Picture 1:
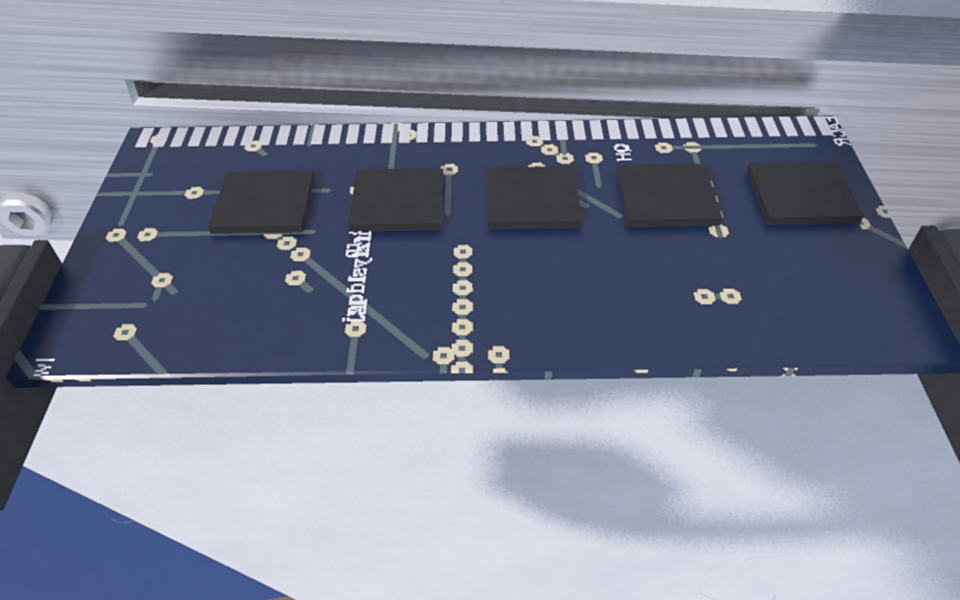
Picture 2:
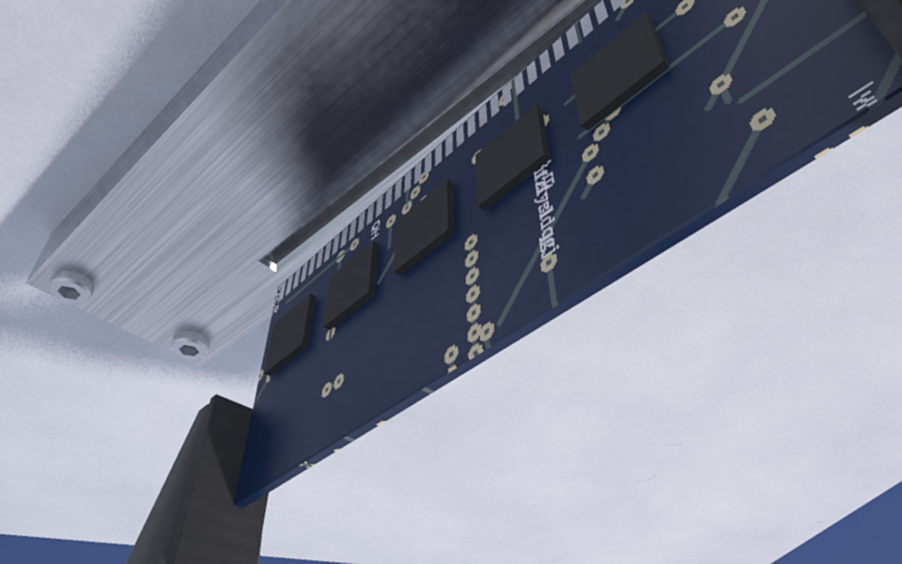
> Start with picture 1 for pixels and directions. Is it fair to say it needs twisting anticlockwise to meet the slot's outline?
No

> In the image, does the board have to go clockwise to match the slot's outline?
Yes.
